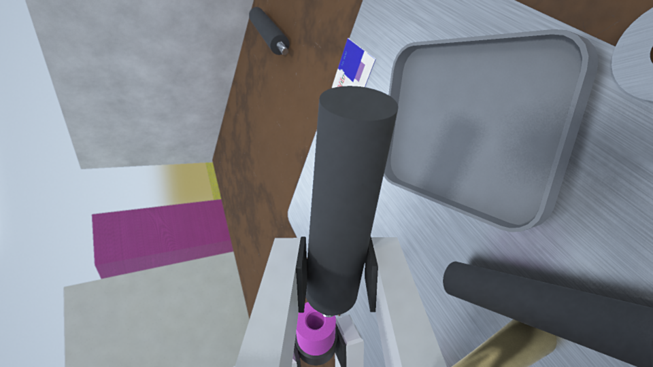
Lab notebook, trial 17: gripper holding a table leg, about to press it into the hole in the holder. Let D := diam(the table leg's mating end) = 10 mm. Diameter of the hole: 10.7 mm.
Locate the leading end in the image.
[328, 309]
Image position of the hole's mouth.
[315, 319]
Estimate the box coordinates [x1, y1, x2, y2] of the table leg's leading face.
[320, 302, 336, 317]
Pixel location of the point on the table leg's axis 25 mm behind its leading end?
[332, 285]
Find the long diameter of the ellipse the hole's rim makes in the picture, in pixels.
18
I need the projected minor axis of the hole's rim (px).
18
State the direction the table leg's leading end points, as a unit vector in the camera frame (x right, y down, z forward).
[-0.07, 0.77, 0.64]
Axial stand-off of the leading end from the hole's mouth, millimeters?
8.1 mm
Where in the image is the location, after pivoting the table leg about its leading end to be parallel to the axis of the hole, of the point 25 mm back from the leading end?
[329, 287]
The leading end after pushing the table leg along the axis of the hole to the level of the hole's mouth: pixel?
[328, 316]
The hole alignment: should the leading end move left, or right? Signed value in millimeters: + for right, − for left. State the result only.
-7.7
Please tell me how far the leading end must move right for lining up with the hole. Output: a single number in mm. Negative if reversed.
-7.7
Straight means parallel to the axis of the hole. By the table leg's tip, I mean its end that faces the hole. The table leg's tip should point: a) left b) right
b
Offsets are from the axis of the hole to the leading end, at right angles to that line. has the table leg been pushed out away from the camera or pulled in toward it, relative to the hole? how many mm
pushed out away from the camera, 2.1 mm
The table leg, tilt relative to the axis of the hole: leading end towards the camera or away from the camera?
Towards
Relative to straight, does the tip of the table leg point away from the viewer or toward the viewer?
toward
